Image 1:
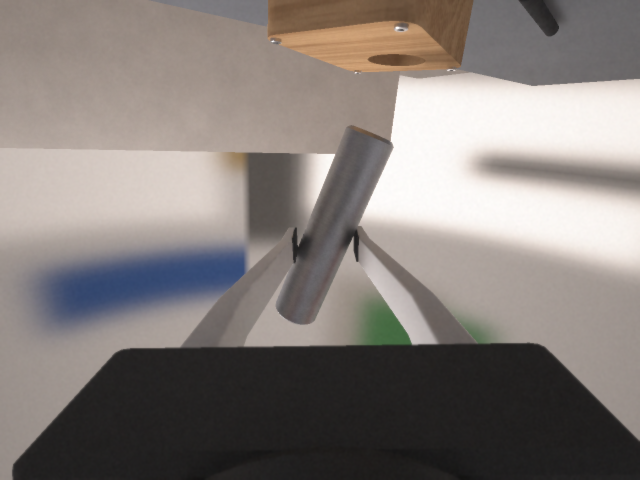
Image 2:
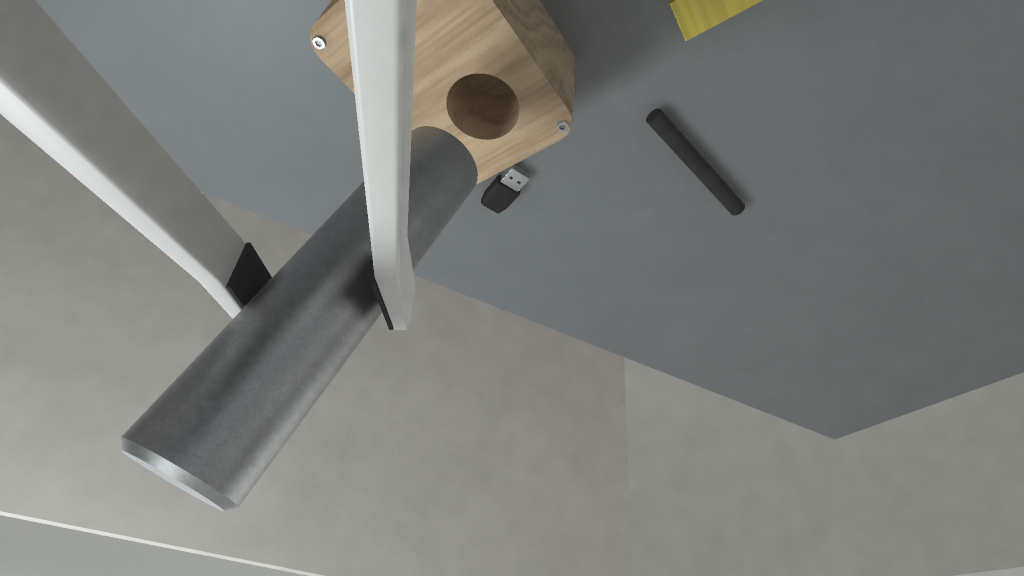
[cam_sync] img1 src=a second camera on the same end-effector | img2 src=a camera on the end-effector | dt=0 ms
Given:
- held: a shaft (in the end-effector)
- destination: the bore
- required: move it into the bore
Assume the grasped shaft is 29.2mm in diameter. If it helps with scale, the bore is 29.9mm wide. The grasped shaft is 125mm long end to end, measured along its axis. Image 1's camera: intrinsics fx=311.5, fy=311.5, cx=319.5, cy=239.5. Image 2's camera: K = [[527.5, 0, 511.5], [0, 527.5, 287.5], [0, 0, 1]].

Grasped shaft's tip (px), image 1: [371, 133]
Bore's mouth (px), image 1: [396, 60]
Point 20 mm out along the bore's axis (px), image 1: [390, 101]
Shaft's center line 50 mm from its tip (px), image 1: [337, 214]
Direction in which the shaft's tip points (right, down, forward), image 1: [0.37, -0.88, -0.31]
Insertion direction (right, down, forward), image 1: [0.06, -0.94, -0.34]
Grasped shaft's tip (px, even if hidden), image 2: [443, 159]
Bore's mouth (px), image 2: [482, 108]
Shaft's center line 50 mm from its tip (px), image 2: [364, 254]
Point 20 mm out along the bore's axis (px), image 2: [475, 137]
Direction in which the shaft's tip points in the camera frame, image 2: [0.40, -0.71, 0.57]
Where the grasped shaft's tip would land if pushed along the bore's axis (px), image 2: [460, 102]
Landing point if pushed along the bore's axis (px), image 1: [380, 58]
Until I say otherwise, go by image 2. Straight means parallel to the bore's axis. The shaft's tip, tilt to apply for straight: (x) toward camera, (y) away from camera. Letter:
y
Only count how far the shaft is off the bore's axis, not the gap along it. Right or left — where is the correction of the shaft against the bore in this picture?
Right
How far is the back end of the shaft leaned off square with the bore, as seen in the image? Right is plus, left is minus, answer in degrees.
-17.1°
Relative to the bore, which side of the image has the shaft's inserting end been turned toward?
Right
